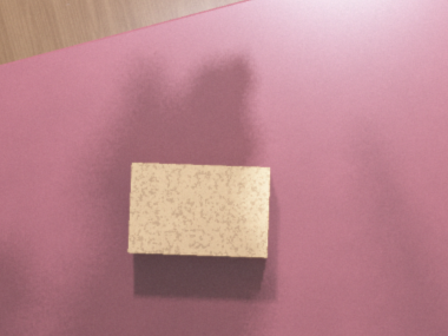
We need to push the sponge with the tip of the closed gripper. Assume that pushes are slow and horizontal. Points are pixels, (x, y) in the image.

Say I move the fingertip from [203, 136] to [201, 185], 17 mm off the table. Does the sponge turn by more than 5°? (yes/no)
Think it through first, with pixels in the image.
In the image, it goes mostly down.
The center of mass is at [200, 211].
The push's line passes through the center of mass.
Pushing down, through the center of mass, slides it with almost no turn.
Answer: no
